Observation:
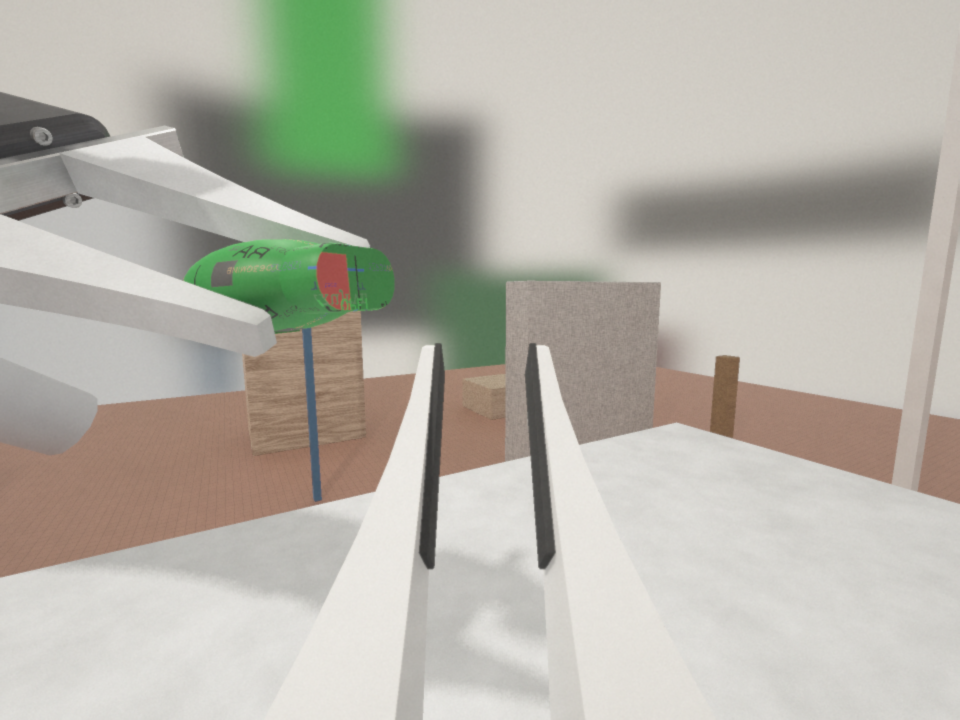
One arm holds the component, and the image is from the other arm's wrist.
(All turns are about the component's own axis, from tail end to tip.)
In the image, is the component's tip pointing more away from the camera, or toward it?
toward
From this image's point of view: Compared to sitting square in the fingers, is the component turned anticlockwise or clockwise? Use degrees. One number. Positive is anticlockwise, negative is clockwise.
-26.8
